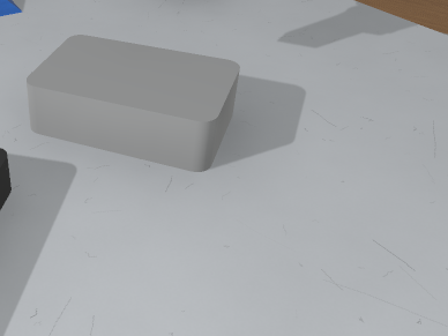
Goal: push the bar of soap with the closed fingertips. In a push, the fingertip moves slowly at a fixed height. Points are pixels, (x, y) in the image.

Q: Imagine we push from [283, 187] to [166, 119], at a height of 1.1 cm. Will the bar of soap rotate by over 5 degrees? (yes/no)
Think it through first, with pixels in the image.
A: In the image, it goes mostly left.
The center of mass is at [133, 96].
The push's line passes through the center of mass.
Pushing left, through the center of mass, slides it with almost no turn.
Answer: no
